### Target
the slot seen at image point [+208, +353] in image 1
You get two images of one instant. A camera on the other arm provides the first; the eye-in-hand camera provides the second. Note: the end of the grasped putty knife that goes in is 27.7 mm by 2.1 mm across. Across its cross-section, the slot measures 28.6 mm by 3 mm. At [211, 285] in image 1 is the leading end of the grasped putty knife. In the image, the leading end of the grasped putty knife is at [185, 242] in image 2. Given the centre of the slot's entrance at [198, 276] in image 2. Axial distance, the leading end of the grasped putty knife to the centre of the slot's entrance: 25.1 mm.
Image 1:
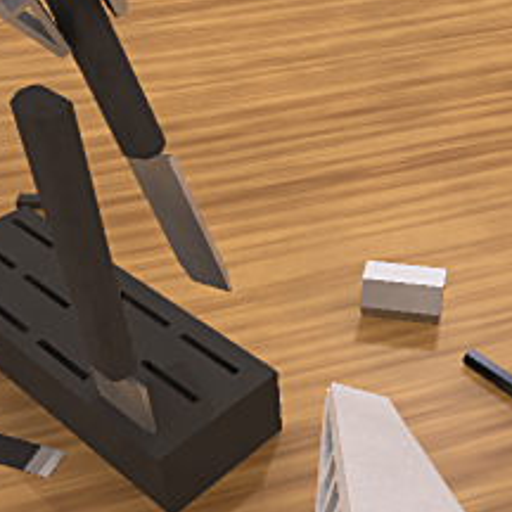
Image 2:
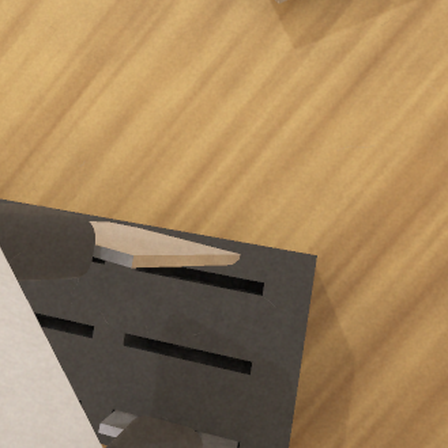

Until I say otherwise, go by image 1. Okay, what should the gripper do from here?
Tilt the grasped putty knife's rear end 16° to the right and 13° toward the viewer, pivoting on its tip. Twist it 3° anticlockwise, as seen from its rear end. Move the grasped putty knife 4.4 mm to the left and 5.4 mm toward the viewer. Then slide it straight in.
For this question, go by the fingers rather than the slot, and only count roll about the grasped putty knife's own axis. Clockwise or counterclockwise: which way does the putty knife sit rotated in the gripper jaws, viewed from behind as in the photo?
Counterclockwise
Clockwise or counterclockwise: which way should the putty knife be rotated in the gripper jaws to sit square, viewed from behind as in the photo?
Clockwise
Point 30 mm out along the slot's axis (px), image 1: [198, 286]
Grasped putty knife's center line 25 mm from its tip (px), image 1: [179, 219]
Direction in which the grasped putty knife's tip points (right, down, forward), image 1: [0.33, 0.76, 0.56]
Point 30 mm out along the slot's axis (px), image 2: [187, 276]
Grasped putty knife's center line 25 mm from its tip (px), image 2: [126, 241]
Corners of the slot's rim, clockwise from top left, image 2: [137, 258], [264, 282], [262, 295], [135, 270]
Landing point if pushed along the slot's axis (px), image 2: [194, 246]
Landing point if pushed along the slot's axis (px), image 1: [219, 341]
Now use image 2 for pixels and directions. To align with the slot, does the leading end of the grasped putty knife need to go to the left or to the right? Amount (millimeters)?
0.4 mm right
